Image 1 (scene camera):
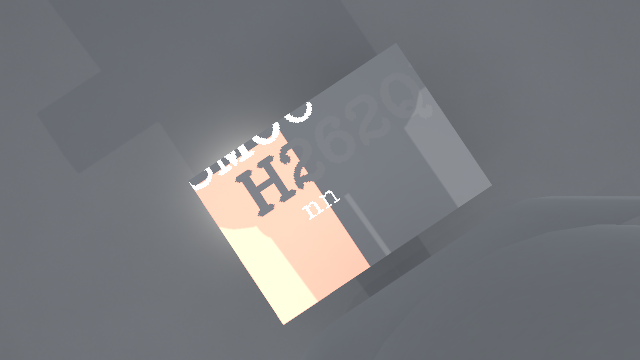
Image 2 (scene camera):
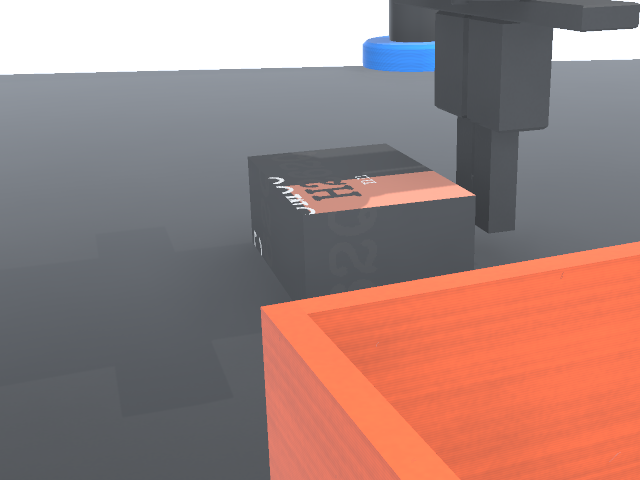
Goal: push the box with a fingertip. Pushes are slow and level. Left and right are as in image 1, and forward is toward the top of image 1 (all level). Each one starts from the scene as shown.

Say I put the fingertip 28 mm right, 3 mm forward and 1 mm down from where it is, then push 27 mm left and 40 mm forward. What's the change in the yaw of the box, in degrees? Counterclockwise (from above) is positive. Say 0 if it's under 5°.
17

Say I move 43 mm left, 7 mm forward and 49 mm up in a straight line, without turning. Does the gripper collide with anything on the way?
No.

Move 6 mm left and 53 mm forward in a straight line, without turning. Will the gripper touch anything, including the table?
Yes.
